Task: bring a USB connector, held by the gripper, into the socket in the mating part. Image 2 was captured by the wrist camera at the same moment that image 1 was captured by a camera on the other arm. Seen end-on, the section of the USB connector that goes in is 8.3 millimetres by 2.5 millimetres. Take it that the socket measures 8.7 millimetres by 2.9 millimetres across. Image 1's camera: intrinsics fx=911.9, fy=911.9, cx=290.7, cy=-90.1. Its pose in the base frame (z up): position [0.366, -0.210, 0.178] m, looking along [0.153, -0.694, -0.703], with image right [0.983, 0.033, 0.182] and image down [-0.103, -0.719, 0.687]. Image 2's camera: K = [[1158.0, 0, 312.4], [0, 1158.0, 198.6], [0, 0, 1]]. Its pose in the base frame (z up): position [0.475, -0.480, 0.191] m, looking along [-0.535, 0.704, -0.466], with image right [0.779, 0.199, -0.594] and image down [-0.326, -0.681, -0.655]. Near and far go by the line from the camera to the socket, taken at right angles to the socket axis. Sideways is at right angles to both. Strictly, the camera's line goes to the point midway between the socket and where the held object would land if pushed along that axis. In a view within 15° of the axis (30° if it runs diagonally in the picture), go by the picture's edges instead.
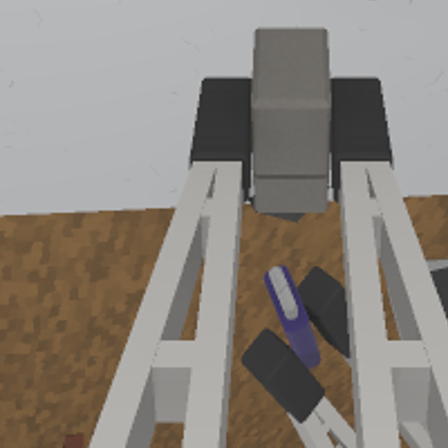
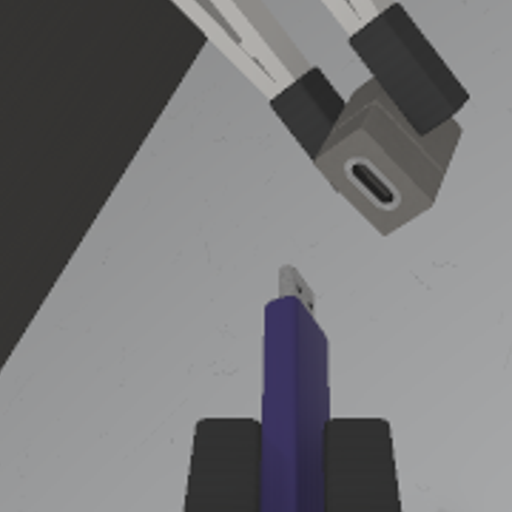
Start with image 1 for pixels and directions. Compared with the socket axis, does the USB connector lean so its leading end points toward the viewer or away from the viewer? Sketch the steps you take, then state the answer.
Leading end at (281,288)
30 mm back along its center line: (295,324)
If it were straight, that would be at (282,378)
The difference has a component of 48.6 px away from the viewer
At about 4.73 px/mm, that's 48.6 / 4.73 = 10.3 mm
Its tail end leans asin(10.3 / 30) = 20° that way, so its leading end points toward the viewer
Answer: Toward
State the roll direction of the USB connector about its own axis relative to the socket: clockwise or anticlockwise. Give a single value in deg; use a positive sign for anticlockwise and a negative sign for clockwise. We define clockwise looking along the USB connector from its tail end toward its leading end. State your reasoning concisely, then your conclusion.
Across its leading end, its midline runs from (275,291) to (288,285)
Matched to the socket, that would run from (275,288) to (288,287)
So it's rolled about 23° clockwise
Answer: -23
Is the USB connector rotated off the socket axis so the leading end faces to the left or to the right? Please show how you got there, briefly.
Leading end at (281,288)
30 mm back along its center line: (295,324)
If it were straight, that would be at (282,378)
The difference has a component of 13.4 px to the right
At about 4.94 px/mm, that's 13.4 / 4.94 = 2.7 mm
Its tail end leans asin(2.7 / 30) = 5° that way, so its leading end points to the left
Answer: Left
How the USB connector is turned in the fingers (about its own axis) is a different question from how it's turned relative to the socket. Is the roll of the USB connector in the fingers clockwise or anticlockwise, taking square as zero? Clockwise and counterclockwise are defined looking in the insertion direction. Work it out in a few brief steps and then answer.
Across its leading end, its midline runs from (275,291) to (288,285)
Square in the fingers, that would run from (277,293) to (286,282)
So it's rolled about 25° anticlockwise
Answer: Anticlockwise
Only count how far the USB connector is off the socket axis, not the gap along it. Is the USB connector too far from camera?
No
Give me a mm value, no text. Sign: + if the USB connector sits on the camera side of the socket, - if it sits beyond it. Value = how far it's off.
3.2
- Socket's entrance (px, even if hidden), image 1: (291,168)
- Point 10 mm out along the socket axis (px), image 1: (291,207)
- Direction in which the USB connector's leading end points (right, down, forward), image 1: [-0.09, -0.59, -0.81]
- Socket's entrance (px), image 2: (372,183)
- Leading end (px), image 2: (296,282)
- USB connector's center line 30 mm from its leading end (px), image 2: (296,469)
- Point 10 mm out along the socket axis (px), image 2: (355,219)
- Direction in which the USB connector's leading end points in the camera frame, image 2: [-0.01, -0.71, 0.70]
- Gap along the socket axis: 28.2 mm
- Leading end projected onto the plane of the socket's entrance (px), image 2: (352,174)
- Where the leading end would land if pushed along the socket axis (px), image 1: (280,184)
